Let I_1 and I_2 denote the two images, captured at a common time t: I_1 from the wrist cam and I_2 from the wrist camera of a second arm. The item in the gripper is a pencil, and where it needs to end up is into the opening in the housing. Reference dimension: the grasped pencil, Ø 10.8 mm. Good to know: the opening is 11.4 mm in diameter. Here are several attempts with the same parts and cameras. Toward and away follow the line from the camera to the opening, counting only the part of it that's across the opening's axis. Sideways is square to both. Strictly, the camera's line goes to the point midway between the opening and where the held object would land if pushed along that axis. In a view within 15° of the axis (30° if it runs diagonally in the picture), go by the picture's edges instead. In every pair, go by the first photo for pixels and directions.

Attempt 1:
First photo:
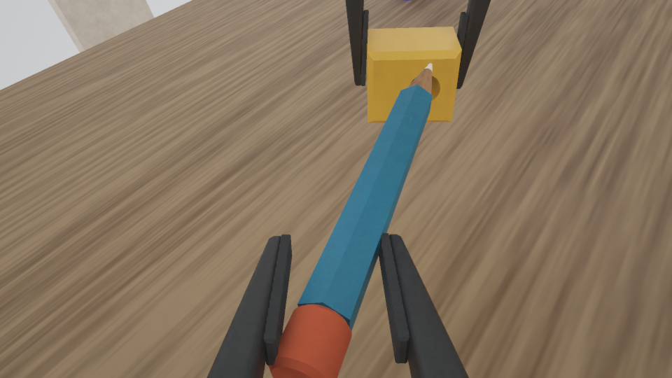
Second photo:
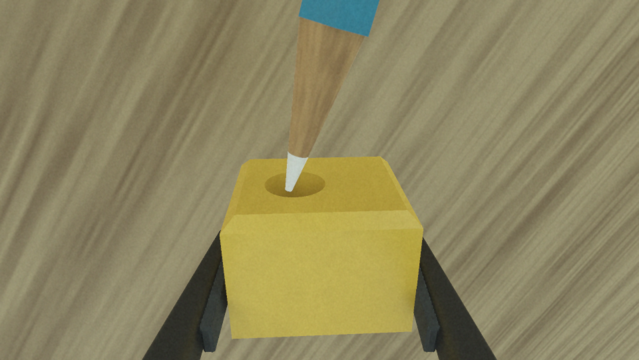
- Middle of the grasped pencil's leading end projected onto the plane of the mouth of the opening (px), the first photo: x=429, y=59

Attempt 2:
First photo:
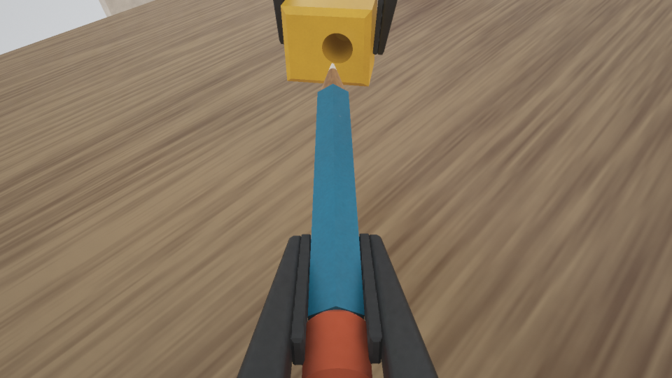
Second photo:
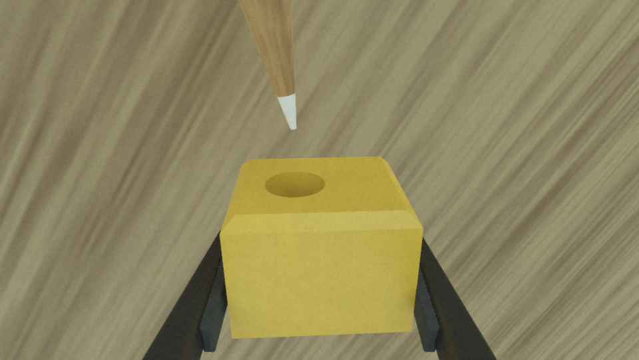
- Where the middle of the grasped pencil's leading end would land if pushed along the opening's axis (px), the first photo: x=337, y=53

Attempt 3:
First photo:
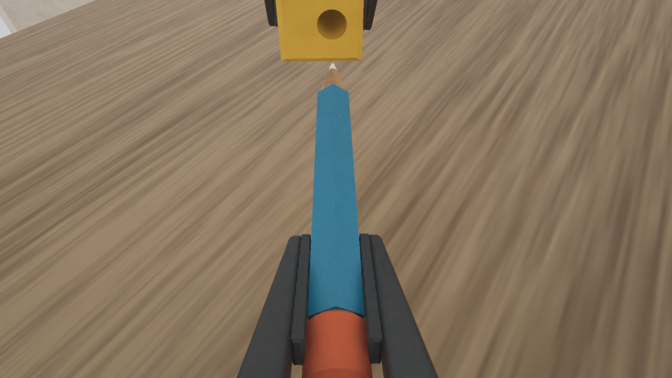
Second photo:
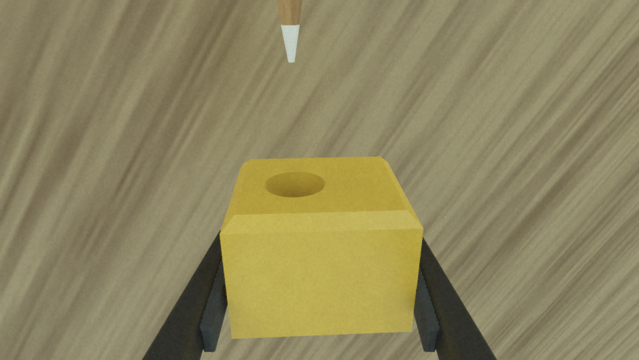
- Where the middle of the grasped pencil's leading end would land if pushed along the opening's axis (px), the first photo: x=332, y=41

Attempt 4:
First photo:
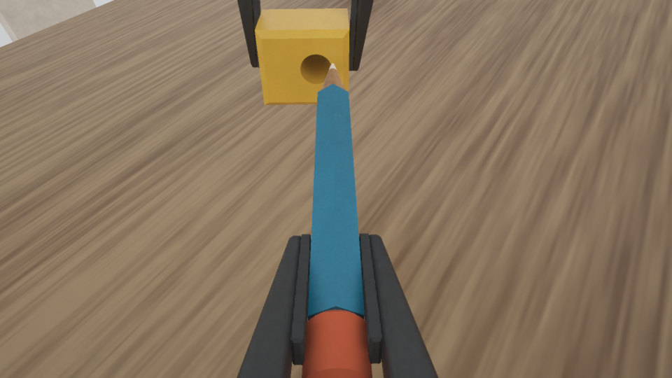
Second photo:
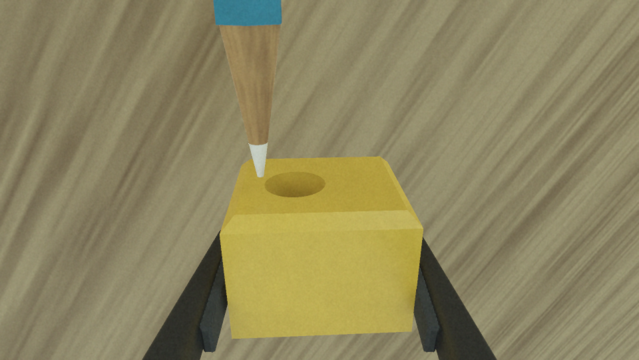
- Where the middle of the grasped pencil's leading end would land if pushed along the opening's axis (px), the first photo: x=332, y=61

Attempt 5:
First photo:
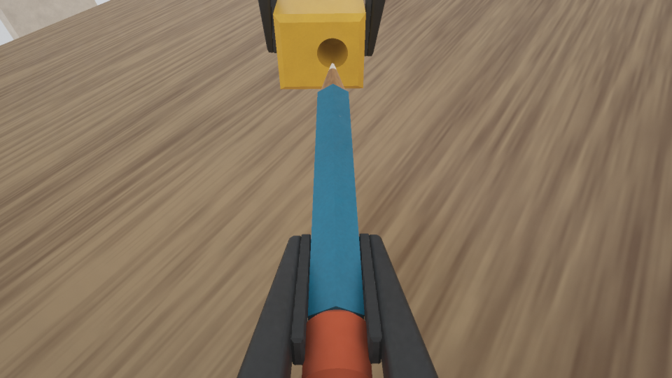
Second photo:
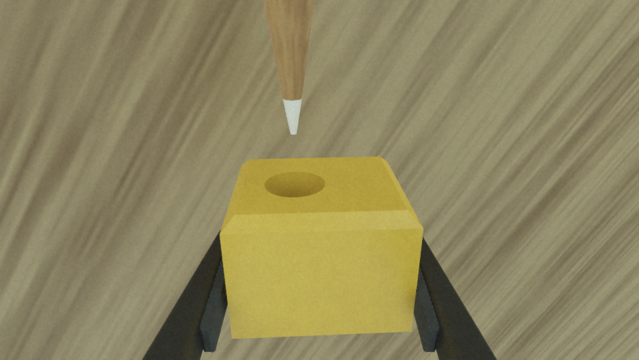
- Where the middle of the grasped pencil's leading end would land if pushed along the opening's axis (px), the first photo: x=332, y=53

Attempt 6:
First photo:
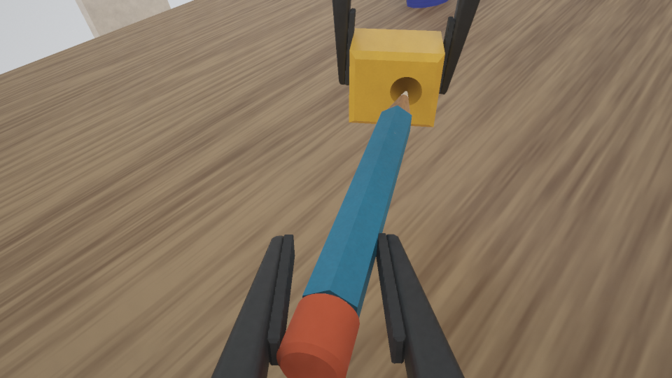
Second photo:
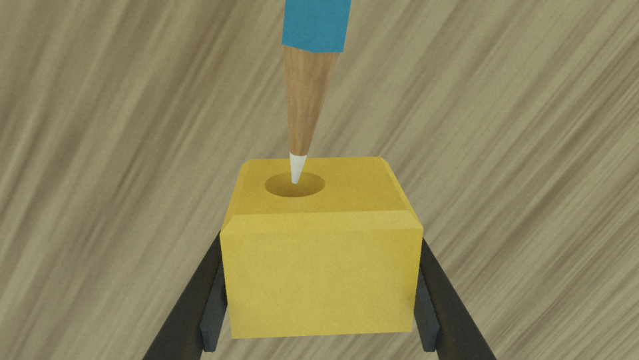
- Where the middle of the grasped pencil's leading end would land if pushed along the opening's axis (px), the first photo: x=406, y=92
